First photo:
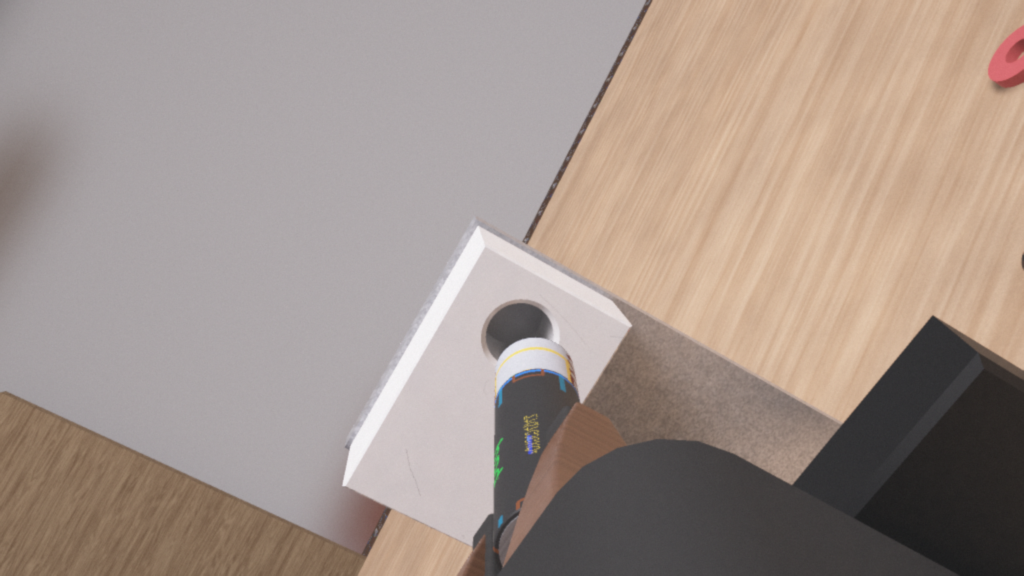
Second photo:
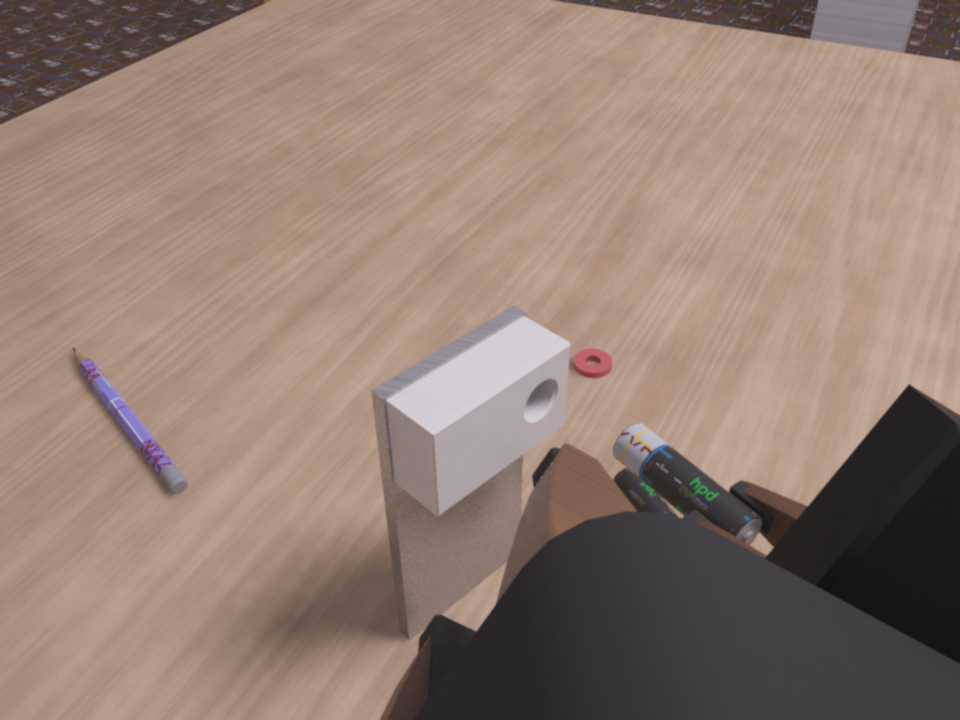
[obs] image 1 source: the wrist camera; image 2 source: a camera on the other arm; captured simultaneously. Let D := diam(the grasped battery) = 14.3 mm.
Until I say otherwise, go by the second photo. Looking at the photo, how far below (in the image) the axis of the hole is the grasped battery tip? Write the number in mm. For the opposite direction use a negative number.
-4.5
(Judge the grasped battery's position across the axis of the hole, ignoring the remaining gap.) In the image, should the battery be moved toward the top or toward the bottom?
Bottom
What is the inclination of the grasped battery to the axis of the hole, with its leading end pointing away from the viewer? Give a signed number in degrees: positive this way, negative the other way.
+6
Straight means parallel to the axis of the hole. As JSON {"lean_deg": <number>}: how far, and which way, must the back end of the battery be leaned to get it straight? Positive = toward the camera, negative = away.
{"lean_deg": -6}
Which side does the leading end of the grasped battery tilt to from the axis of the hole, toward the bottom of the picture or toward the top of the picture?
up
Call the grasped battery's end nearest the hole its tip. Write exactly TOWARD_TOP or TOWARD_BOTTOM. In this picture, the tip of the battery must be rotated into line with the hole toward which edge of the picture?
TOWARD_BOTTOM
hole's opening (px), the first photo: [520, 337]
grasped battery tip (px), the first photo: [534, 372]
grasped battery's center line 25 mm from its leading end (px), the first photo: [540, 445]
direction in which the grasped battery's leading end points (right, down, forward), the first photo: [-0.01, -0.36, 0.93]
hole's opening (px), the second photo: [541, 400]
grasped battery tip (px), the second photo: [628, 440]
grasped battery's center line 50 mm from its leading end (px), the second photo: [746, 536]
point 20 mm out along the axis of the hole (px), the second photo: [584, 428]
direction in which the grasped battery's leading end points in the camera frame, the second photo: [-0.58, -0.50, 0.64]
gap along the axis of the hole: 35.7 mm
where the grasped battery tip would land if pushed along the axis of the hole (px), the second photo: [547, 389]
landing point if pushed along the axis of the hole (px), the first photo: [515, 318]
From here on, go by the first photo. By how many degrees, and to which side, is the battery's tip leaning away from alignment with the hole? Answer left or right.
7 degrees, right
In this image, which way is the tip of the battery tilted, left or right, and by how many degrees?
Right, 7 degrees
